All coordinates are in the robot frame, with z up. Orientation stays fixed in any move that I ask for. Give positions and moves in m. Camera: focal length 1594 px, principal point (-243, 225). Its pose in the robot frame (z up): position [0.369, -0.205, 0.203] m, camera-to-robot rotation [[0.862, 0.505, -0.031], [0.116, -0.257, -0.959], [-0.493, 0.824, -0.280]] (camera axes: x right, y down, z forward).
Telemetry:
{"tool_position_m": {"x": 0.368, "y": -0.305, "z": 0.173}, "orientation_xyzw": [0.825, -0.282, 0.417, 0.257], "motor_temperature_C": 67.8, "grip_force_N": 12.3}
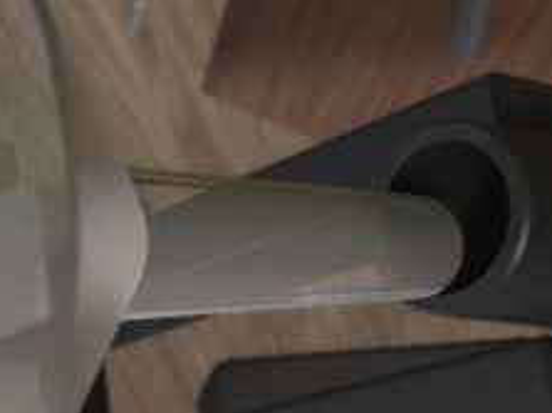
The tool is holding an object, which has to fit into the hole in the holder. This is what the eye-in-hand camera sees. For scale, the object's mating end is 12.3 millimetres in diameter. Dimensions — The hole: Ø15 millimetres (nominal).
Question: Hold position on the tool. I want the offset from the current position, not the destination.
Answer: {"x": 0.000, "y": 0.000, "z": 0.000}
